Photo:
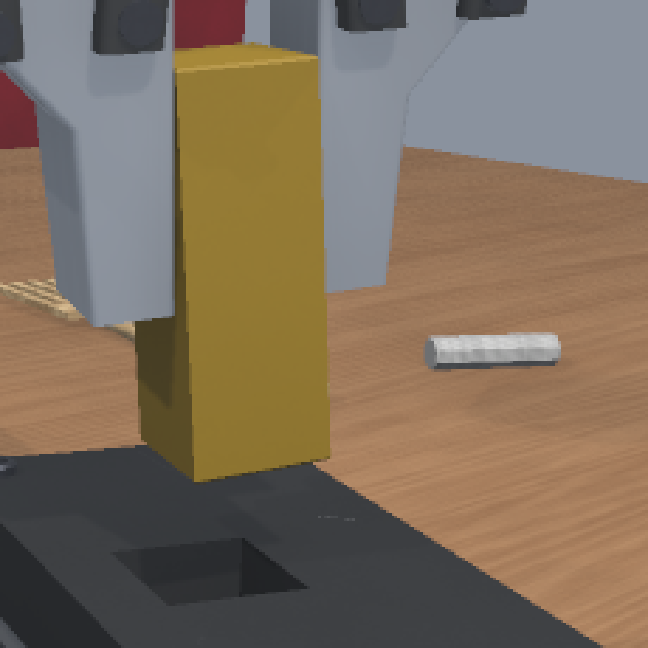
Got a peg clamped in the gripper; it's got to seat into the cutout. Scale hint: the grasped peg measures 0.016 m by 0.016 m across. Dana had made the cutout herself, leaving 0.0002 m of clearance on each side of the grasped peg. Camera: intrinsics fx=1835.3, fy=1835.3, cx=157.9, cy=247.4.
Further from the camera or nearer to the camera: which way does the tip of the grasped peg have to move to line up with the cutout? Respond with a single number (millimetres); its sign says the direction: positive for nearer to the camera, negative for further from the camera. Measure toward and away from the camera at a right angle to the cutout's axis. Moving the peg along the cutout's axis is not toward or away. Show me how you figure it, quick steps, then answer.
Tip at [233, 451], cutout at [207, 569]
Gap along the axis ≈ 11.8 mm
Pushed straight in, it lands at [228, 552]
Its miss has a component of 18.8 px further from the camera
Scale that way ≈ 3.2 px/mm
Offset = 18.8 / 3.2 = 5.9 mm
So: 5.9
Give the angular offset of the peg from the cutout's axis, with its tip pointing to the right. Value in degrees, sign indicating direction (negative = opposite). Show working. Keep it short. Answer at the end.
Tip at [233, 451]
30 mm back along its center line: [222, 185]
If it were straight, that would be at [246, 184]
The difference has a component of 23.5 px to the left
At about 9.31 px/mm, that's 23.5 / 9.31 = 2.5 mm
Its back end leans asin(2.5 / 30) = 5° that way, so its tip points to the right
So: 5
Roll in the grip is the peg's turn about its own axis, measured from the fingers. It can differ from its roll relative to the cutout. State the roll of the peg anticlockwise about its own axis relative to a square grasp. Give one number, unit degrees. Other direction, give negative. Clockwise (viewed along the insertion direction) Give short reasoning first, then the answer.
Across its tip, its midline runs from [166, 463] to [298, 439]
Square in the fingers, that would run from [166, 463] to [298, 439]
So it's rolled about 0°
So: 0
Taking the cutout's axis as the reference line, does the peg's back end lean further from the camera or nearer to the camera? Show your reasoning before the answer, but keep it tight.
If it were straight, the peg would be seen about 73° from end-on
It's seen about 71° from end-on
Its back end leans 73 - 71 = 2° nearer to the camera, so its tip points further from the camera
So: nearer
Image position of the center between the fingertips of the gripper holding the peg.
[221, 286]
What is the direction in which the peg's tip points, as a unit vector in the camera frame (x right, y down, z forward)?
[0.05, 0.97, 0.22]
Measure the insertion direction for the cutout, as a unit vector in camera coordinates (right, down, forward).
[-0.04, 0.98, 0.19]
